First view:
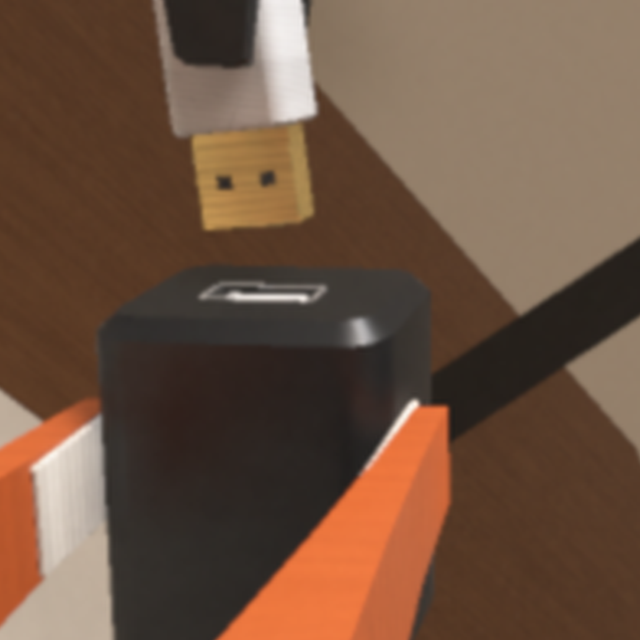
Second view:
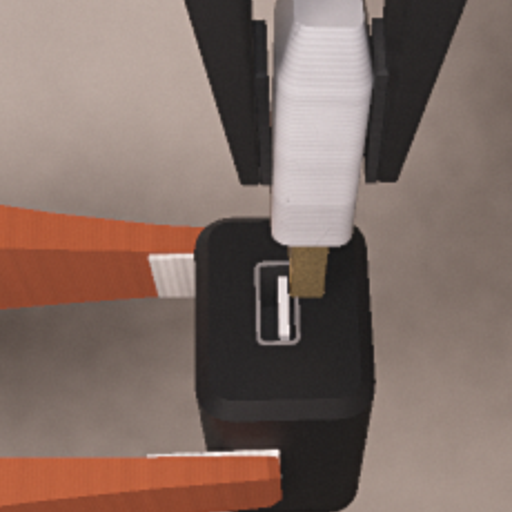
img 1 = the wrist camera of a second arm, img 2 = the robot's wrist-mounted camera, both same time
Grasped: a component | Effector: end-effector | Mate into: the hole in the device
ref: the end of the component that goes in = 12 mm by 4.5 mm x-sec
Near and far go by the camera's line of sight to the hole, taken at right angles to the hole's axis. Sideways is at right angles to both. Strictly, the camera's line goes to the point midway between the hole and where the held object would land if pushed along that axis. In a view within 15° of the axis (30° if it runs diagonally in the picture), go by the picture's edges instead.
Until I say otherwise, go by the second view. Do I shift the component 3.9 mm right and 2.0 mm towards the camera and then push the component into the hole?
Not yet. That move goes the wrong way. Swing the component's tail end 2.3° left and 7.0° towards the camera, pivoting on its tip. Move the component 3.9 mm left and 2.0 mm towards the camera. Then push it straight in.
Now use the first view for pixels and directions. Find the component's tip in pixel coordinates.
(260, 223)
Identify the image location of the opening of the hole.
(264, 292)
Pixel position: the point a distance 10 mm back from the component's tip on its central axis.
(248, 143)
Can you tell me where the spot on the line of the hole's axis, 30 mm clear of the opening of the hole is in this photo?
(256, 43)
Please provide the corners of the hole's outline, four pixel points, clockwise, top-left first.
(203, 297), (221, 285), (323, 288), (308, 300)
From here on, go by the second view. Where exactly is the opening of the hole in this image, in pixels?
(277, 302)
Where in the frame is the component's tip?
(305, 263)
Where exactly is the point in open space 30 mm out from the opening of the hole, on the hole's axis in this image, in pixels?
(274, 175)
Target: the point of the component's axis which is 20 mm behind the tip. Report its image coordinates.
(313, 158)
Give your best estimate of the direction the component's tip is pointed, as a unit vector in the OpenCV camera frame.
[-0.08, 0.46, 0.89]
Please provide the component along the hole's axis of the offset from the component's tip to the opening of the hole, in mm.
7.5
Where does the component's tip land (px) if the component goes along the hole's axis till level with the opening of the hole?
(304, 291)
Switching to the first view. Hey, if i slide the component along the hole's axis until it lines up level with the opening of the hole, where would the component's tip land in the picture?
(262, 282)
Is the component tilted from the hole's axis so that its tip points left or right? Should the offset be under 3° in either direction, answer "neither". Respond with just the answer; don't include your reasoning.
right
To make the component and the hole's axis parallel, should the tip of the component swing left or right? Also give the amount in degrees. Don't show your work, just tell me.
5.5° left
